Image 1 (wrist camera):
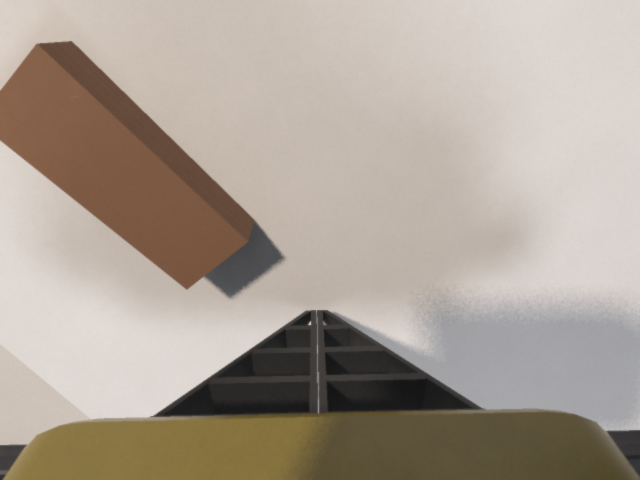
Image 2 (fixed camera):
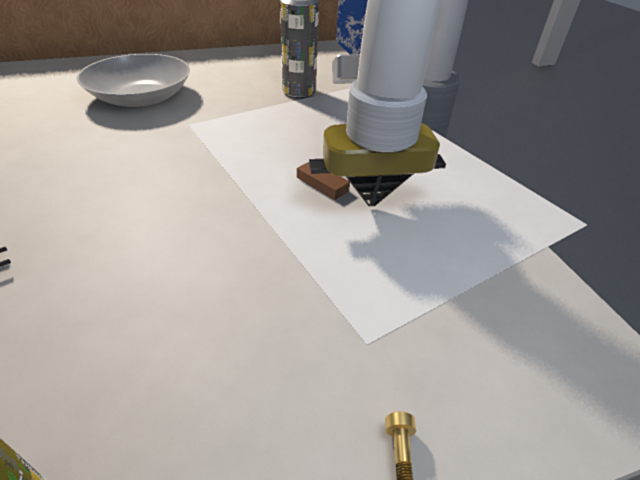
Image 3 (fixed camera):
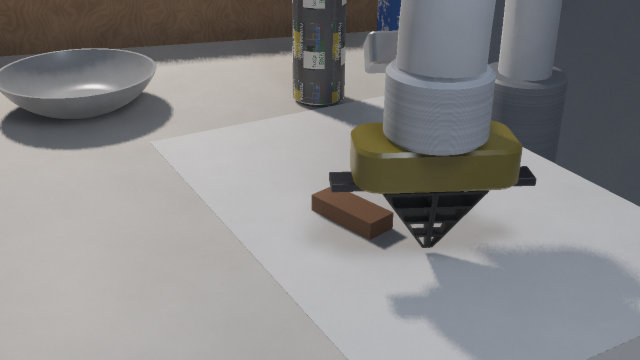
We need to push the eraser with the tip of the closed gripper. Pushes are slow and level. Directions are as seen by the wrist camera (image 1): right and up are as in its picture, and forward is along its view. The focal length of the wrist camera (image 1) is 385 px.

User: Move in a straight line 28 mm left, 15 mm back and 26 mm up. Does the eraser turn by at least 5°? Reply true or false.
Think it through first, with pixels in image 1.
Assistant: The push goes from (316, 315) to (218, 234).
In image 1, it goes mostly left.
The center of mass is at (134, 177). Projected to the push's height, it's at (138, 174).
The push's line passes through the center of mass.
Pushing left, through the center of mass, slides it with almost no turn.
Answer: false

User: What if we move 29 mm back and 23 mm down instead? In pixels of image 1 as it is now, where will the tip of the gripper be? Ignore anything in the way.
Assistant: (315, 429)
